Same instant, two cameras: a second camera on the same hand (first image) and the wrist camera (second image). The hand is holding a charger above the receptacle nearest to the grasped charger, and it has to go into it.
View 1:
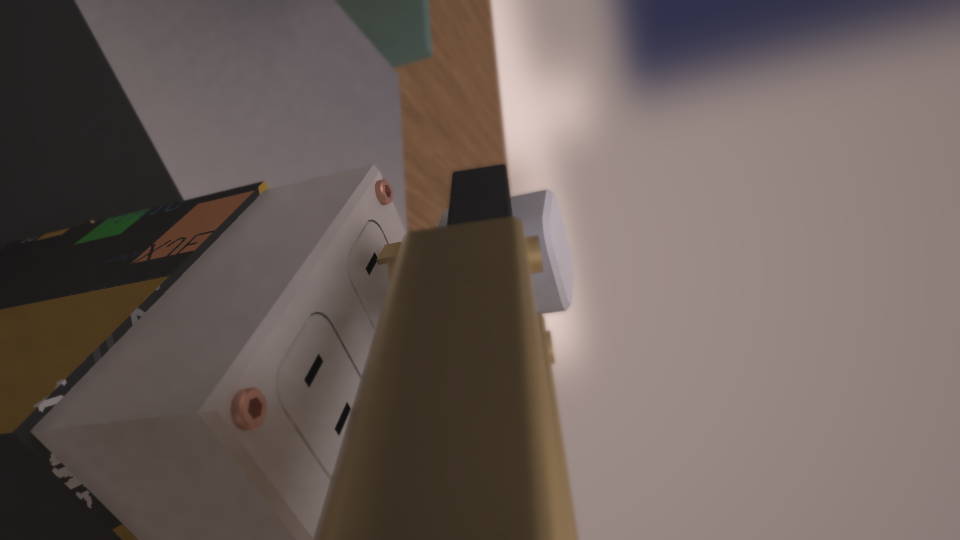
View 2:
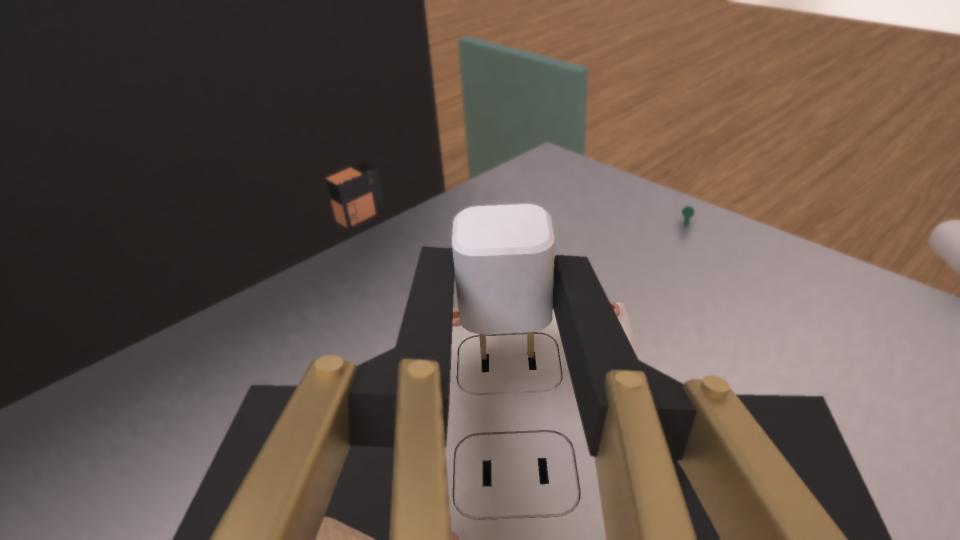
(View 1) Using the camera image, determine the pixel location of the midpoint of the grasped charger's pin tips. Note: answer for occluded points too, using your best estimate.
(390, 277)

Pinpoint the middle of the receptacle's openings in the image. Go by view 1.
(382, 285)

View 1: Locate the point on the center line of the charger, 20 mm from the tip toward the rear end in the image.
(470, 263)

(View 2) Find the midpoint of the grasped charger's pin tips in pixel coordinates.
(507, 351)

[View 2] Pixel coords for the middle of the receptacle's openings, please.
(508, 361)

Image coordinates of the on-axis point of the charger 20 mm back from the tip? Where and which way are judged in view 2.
(504, 294)

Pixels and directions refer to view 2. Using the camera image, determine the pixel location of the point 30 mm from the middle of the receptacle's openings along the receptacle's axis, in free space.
(504, 274)

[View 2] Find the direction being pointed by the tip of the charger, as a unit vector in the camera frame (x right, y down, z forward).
[0.05, 0.80, 0.60]

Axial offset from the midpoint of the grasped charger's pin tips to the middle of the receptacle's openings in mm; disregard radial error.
1 mm

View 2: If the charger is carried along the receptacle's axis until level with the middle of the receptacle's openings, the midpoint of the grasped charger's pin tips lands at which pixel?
(507, 354)

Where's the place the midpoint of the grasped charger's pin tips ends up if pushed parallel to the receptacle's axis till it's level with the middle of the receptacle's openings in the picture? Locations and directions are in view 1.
(385, 278)

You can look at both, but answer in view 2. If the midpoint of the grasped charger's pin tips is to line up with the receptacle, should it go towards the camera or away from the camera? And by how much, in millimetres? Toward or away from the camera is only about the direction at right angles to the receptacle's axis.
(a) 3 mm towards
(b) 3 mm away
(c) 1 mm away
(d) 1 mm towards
a

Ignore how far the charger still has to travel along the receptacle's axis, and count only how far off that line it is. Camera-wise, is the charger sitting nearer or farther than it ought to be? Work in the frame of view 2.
farther

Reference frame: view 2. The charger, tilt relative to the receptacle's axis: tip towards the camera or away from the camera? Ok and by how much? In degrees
0°
